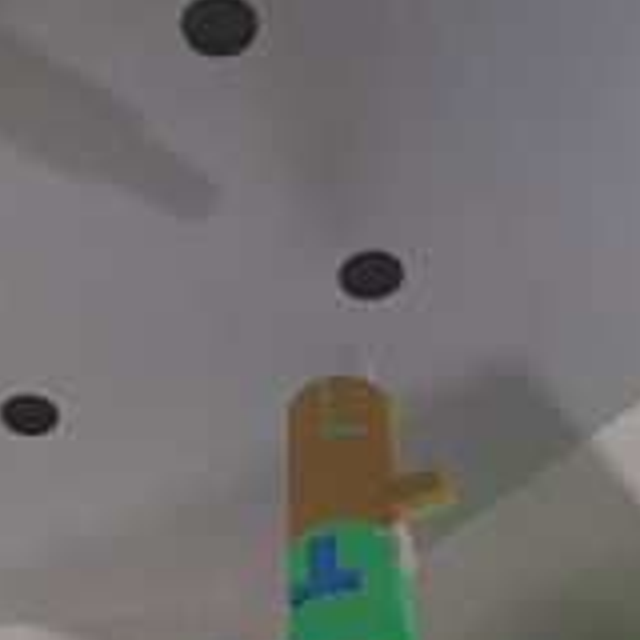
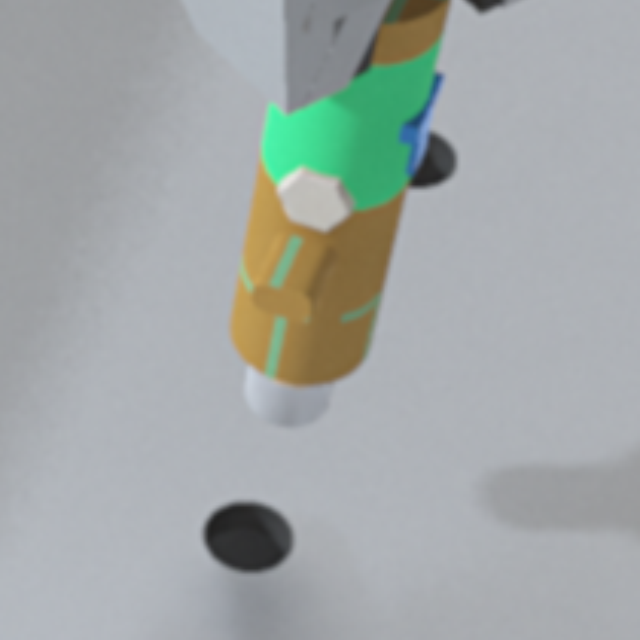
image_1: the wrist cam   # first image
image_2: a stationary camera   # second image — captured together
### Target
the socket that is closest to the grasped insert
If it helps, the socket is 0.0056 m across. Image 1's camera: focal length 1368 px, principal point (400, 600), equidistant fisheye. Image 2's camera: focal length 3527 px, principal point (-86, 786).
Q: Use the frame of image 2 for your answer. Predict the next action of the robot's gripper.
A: Move the grasped insert 0.9 mm left and 3.5 mm towards the camera. Then guide it straight in.
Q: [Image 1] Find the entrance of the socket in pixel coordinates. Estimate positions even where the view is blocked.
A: (371, 275)
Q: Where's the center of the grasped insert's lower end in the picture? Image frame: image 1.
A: (339, 365)
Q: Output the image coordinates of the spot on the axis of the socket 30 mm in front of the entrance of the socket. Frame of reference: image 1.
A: (402, 543)
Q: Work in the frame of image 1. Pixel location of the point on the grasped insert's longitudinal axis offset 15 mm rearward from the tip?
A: (344, 502)
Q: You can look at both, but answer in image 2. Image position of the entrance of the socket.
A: (248, 536)
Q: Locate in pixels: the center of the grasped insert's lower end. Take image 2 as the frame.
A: (287, 396)
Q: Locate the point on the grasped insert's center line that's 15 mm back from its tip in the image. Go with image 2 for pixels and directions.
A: (322, 224)
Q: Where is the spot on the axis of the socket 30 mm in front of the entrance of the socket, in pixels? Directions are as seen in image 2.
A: (302, 206)
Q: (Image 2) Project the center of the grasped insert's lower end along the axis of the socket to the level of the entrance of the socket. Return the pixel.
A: (270, 496)
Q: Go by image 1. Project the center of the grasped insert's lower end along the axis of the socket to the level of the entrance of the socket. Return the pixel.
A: (332, 288)
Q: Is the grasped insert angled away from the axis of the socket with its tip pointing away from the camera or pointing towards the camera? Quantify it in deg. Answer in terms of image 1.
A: 0°
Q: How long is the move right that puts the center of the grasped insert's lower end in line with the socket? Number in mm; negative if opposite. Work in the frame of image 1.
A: 3.5
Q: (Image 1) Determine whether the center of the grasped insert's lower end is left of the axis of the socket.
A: yes
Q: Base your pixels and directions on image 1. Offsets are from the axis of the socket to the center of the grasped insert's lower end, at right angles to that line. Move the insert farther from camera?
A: No
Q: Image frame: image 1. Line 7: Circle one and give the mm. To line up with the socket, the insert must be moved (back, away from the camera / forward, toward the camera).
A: Forward, toward the camera, 1.0 mm
